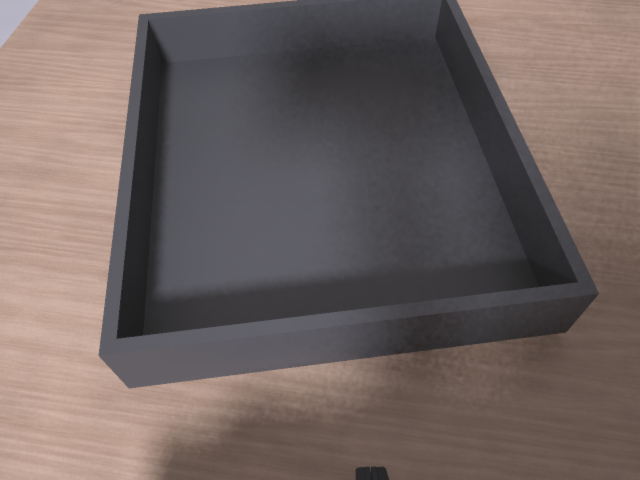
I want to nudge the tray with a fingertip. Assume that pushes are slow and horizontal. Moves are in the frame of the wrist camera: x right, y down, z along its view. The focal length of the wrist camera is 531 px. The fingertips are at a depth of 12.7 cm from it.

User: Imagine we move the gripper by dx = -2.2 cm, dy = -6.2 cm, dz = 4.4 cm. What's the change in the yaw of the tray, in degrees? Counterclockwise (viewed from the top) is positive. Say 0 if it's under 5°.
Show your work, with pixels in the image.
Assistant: The push goes from [370, 472] to [287, 219].
In the image, it goes mostly up.
The center of mass is at [320, 159]. Projected to the push's height, it's at [320, 153].
The push's line passes left of the center of mass.
Pushing up, left of the center of mass, turns it clockwise.
Answer: -9

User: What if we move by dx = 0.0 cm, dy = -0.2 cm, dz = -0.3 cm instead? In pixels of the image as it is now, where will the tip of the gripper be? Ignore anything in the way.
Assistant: [371, 467]
